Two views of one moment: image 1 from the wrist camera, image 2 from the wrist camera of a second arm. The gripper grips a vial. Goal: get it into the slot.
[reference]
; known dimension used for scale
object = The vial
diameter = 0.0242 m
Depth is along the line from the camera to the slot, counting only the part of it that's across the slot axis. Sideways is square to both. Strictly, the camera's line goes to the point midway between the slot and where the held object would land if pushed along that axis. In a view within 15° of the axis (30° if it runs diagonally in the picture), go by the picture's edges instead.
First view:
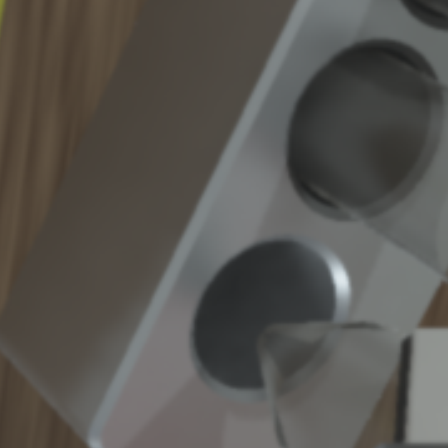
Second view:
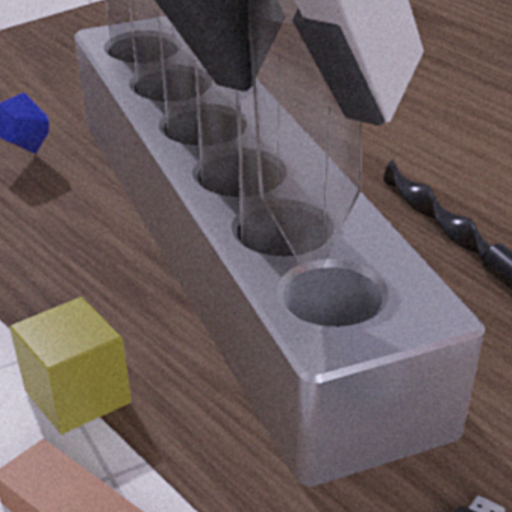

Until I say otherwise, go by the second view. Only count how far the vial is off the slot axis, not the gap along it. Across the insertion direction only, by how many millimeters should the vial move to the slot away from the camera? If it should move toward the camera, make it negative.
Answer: +3.4 mm

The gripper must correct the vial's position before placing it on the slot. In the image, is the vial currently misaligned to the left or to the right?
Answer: To the left

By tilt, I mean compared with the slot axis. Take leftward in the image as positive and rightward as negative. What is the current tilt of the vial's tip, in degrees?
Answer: -3°
